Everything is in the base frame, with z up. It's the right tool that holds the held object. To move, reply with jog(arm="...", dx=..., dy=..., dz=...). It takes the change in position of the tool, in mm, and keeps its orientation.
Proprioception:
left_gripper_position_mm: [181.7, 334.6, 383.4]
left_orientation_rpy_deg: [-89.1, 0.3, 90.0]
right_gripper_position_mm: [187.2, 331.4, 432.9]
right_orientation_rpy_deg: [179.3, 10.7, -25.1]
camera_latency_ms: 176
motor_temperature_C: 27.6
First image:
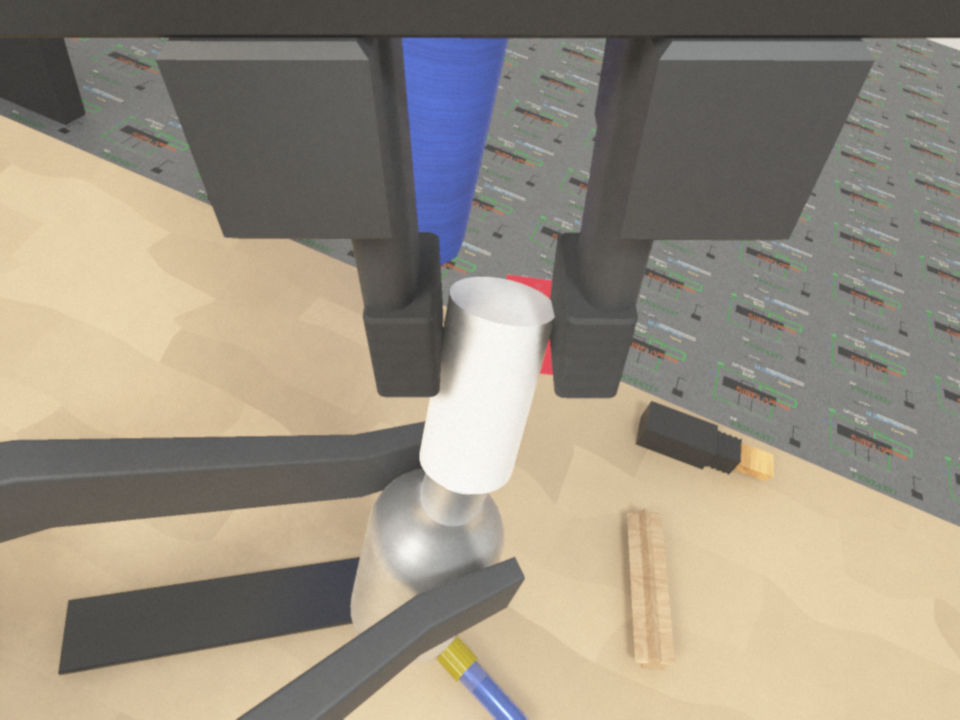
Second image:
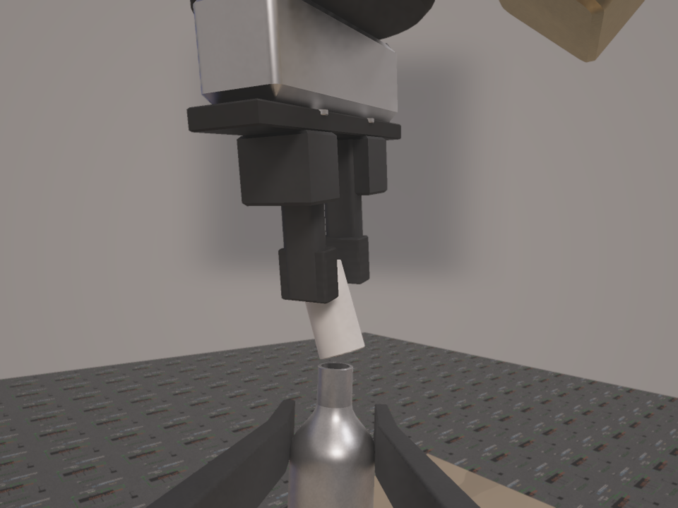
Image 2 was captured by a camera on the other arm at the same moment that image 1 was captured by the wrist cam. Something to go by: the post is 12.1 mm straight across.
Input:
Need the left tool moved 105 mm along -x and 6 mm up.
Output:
jog(arm="left", dx=-105.0, dy=0.0, dz=6.0)
